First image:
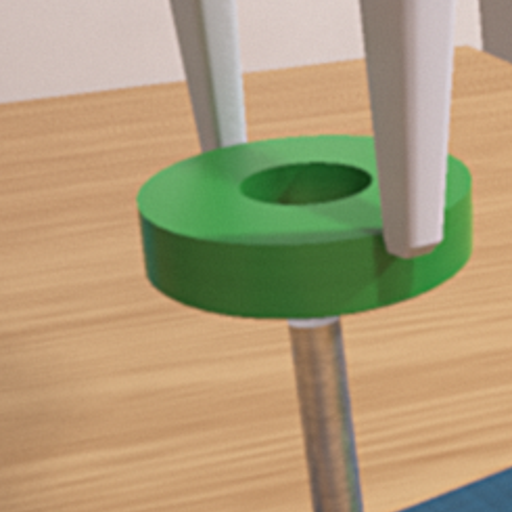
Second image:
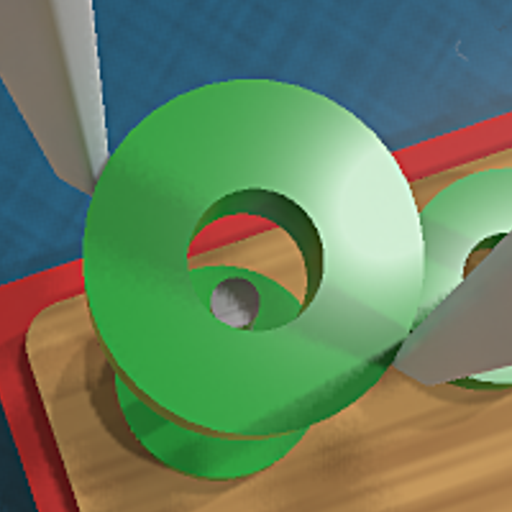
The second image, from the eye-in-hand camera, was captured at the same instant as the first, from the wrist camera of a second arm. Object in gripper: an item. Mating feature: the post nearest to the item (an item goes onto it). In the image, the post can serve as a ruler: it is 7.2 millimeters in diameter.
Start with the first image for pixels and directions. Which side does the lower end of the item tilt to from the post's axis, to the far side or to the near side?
far side

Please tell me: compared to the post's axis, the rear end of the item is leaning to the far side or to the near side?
near side
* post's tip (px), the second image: (235, 302)
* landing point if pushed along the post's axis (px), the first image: (319, 316)

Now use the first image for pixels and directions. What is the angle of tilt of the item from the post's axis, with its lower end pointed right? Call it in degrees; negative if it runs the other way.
-3

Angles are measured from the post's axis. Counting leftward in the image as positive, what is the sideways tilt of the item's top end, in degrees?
-3°
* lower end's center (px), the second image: (244, 280)
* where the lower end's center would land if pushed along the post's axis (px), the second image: (239, 299)
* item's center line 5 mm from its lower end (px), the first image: (308, 215)
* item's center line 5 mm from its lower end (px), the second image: (250, 270)
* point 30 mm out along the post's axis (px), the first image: (286, 97)
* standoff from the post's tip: 9.3 mm

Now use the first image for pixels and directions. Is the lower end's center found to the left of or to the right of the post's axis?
right
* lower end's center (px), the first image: (311, 250)
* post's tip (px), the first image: (314, 317)
